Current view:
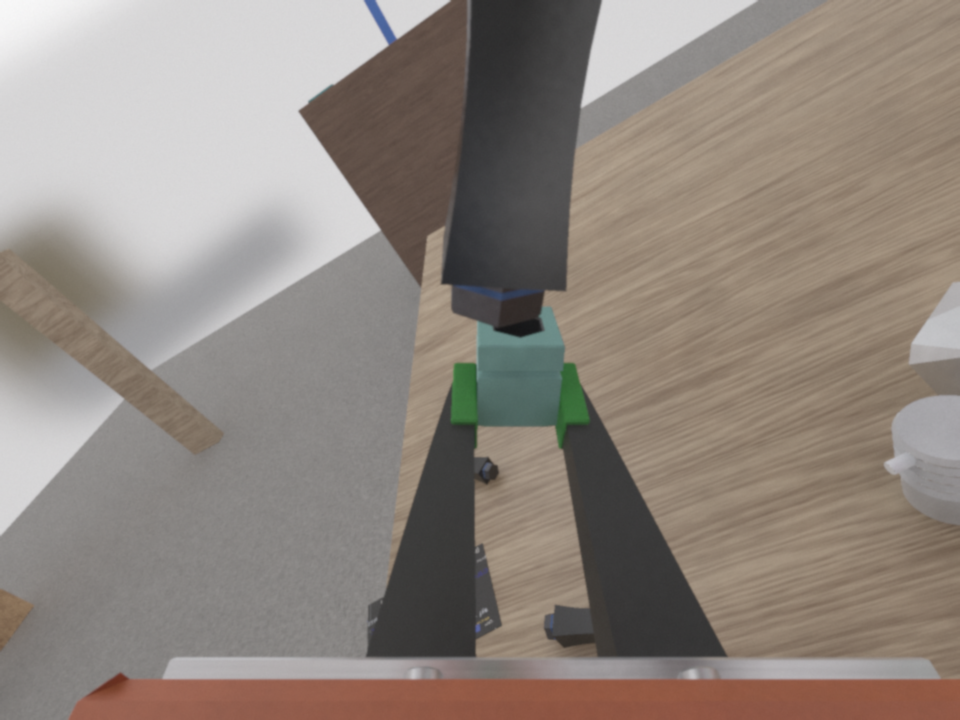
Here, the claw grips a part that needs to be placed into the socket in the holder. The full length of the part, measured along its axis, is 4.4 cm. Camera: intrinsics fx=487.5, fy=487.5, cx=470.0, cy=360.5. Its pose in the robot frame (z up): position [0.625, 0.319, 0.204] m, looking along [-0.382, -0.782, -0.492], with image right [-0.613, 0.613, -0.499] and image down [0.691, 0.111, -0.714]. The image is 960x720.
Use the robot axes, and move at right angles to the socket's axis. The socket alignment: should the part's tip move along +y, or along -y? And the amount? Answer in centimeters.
-y, 3.0 cm

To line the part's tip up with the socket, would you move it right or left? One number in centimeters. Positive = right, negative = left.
0.4

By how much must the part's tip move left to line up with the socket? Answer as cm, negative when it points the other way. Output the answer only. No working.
-0.4

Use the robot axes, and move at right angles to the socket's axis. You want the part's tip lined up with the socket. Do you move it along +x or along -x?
-x

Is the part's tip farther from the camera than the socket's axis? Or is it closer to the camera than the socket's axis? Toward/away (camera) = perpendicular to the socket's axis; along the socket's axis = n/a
Closer

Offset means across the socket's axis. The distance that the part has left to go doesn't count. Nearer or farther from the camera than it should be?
nearer

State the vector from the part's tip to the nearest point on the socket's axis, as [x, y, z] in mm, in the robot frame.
[-38.1, -30.2, -6.8]

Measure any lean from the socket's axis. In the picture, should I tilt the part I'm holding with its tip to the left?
No

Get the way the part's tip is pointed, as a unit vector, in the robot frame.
[0.41, -0.39, -0.83]

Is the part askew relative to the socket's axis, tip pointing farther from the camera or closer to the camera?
Farther

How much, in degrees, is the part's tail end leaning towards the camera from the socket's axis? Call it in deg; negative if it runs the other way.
3
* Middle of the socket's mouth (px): (517, 324)
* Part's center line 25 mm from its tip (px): (520, 66)
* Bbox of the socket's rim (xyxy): [493, 313, 542, 336]
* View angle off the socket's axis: 64°
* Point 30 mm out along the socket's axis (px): (525, 192)
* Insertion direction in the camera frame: [0.00, 0.86, 0.51]
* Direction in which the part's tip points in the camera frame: [-0.07, 0.83, 0.56]

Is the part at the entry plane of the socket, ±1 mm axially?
No
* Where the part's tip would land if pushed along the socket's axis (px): (489, 467)
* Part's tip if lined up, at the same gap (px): (524, 207)
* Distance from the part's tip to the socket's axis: 4.9 cm
